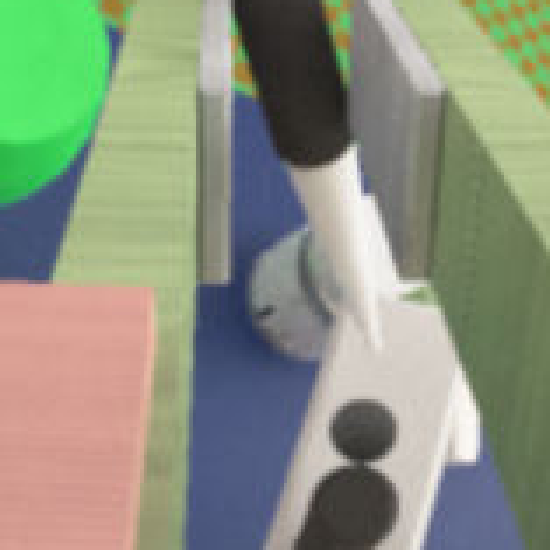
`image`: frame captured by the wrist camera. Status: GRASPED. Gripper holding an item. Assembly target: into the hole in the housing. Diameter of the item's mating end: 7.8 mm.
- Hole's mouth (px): (363, 430)
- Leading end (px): (374, 349)
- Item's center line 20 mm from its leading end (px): (340, 227)
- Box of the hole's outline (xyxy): [329, 398, 397, 463]
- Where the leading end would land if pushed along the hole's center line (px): (357, 398)
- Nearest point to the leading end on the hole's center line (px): (382, 387)
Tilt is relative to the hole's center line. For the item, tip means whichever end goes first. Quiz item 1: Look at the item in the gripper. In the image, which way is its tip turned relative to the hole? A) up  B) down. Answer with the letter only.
B
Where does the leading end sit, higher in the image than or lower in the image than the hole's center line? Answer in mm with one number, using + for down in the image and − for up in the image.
-4.9
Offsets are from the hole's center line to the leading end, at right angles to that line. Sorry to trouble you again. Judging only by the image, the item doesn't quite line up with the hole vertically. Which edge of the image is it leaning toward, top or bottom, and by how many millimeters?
Top, 4.9 mm
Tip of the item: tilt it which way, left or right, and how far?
14° to the left
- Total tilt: 31 degrees
